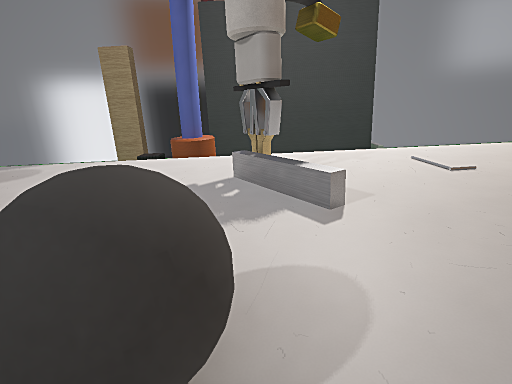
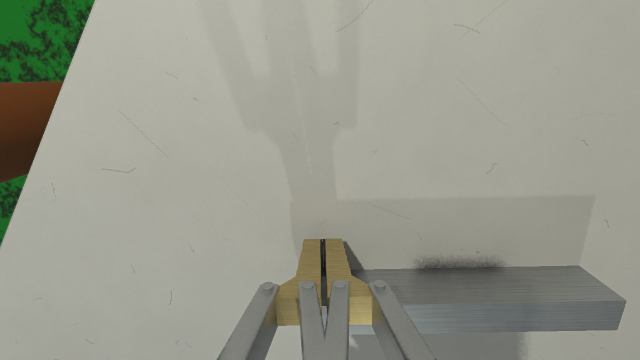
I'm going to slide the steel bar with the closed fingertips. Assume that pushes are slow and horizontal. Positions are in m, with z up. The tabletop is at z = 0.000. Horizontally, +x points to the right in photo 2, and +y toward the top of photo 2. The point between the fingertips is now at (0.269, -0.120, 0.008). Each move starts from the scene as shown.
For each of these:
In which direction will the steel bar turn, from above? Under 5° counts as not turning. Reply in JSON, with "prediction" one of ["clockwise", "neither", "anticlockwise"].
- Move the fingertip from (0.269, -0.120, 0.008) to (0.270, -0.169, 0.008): {"prediction": "anticlockwise"}
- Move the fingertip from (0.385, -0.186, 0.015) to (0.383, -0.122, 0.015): {"prediction": "anticlockwise"}
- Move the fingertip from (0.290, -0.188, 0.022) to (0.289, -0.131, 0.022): {"prediction": "clockwise"}
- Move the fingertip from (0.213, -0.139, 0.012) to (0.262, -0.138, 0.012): {"prediction": "neither"}
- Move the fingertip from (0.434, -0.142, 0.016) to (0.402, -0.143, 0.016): {"prediction": "neither"}
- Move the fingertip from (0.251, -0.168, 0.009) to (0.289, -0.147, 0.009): {"prediction": "clockwise"}
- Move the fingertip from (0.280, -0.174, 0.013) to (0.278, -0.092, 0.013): {"prediction": "clockwise"}
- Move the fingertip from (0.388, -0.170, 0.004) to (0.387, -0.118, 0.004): {"prediction": "anticlockwise"}
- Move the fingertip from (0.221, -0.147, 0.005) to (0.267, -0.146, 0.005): {"prediction": "neither"}
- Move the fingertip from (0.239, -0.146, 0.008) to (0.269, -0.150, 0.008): {"prediction": "neither"}
